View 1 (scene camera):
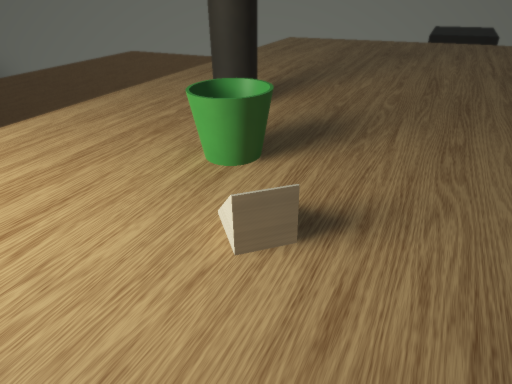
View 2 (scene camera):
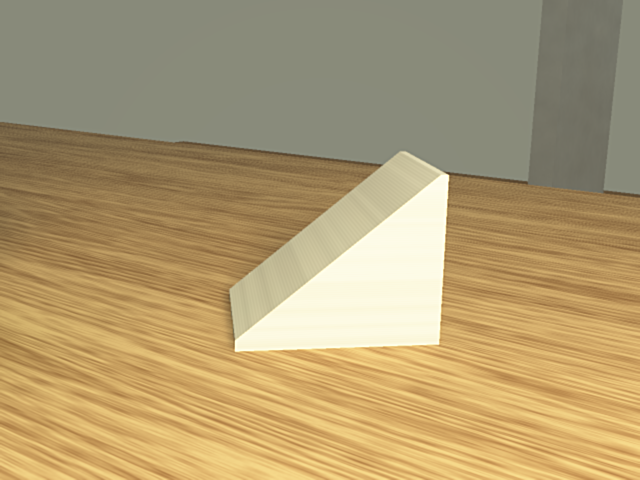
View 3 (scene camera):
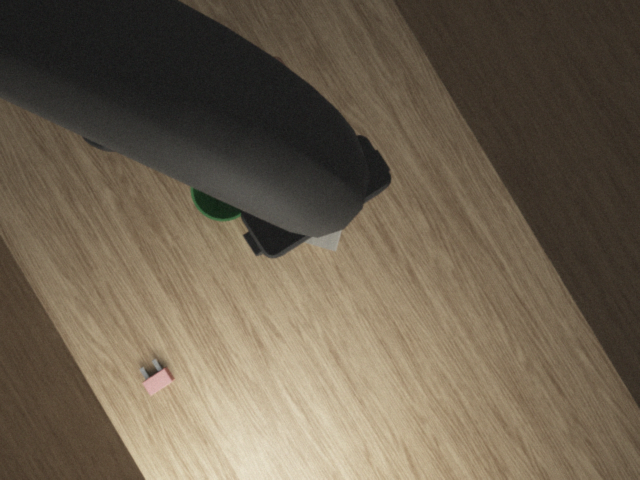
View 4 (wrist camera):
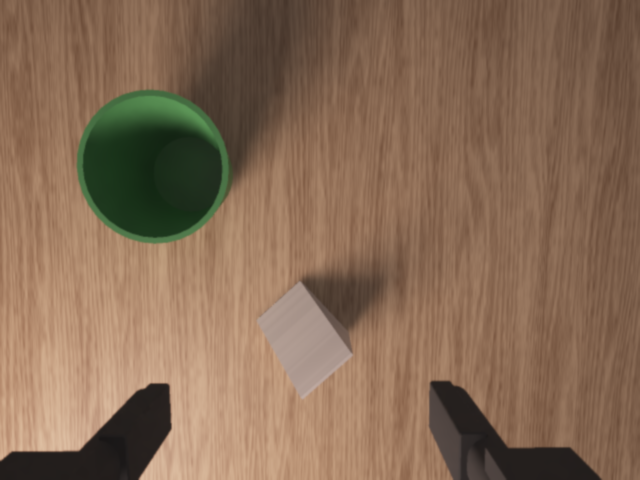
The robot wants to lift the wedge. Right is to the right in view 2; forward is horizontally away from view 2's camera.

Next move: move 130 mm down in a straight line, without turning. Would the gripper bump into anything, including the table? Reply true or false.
false
